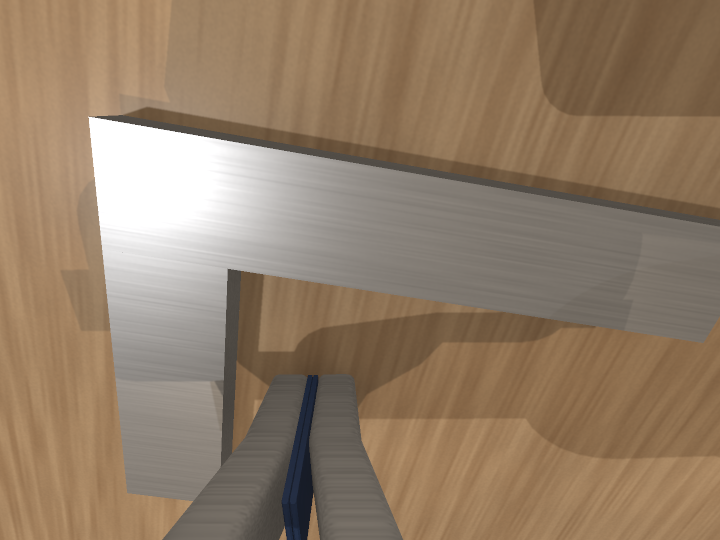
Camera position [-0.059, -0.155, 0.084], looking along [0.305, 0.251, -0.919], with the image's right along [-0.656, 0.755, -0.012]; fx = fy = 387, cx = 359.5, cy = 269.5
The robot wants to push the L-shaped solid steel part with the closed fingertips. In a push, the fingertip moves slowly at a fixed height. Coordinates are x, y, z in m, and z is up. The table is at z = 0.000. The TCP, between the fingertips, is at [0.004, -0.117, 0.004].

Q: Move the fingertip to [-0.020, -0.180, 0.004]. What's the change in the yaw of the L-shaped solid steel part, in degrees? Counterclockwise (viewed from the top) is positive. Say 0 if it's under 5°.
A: -29

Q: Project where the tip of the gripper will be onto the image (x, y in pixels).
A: [148, 170]

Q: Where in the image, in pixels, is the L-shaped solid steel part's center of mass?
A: [327, 294]
